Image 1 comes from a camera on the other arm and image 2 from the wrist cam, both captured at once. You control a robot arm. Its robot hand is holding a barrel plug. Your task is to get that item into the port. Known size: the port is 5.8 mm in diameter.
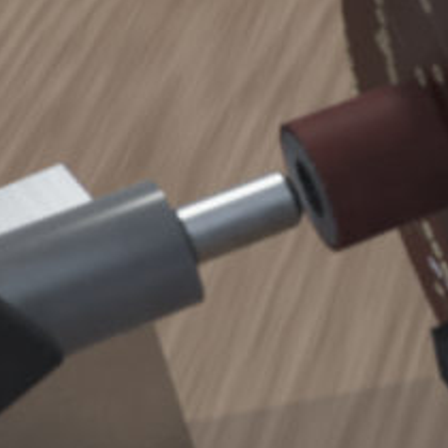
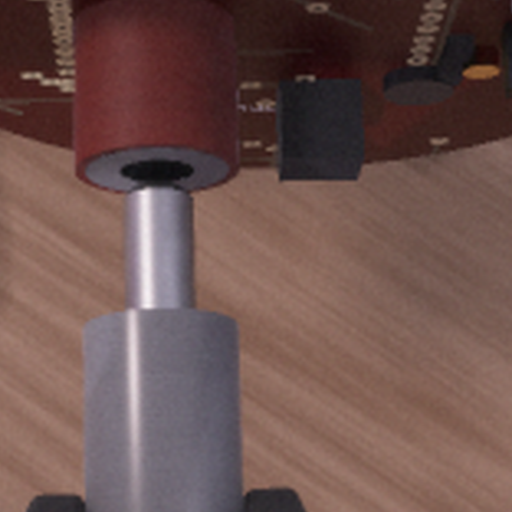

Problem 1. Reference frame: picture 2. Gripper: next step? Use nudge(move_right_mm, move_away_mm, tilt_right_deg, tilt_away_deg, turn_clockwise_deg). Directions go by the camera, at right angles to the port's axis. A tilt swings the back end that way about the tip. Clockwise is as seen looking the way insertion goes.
nudge(0.0, -0.2, 0, 0, 0)
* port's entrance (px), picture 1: (309, 188)
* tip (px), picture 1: (294, 195)
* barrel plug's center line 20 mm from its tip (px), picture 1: (73, 280)
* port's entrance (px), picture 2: (157, 170)
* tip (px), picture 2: (157, 189)
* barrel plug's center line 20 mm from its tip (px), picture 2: (163, 443)
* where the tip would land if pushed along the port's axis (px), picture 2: (157, 171)
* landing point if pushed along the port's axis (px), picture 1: (309, 189)
